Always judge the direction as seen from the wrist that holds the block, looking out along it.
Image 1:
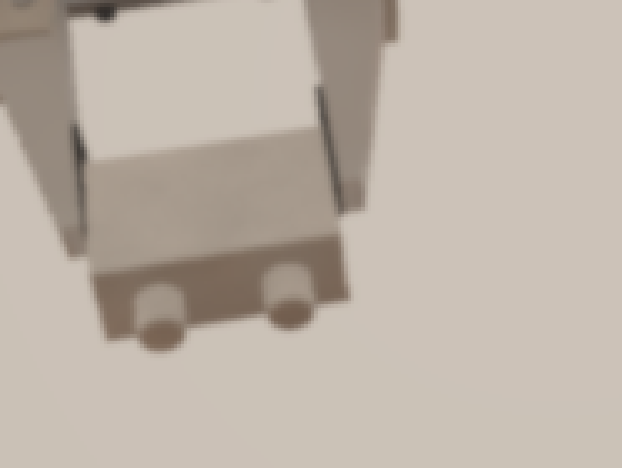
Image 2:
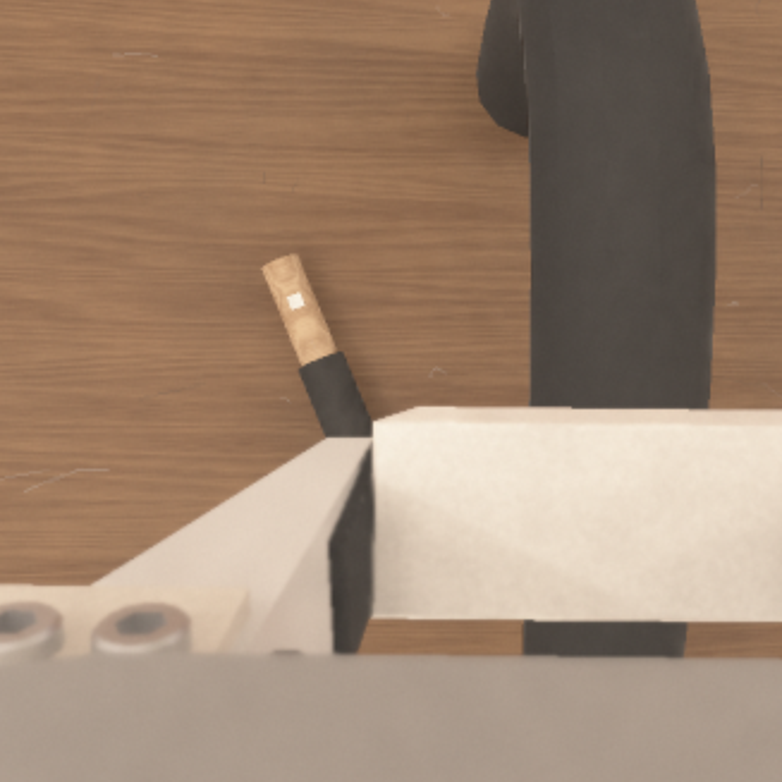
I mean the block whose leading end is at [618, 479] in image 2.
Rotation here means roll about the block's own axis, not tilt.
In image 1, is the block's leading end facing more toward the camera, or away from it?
Toward
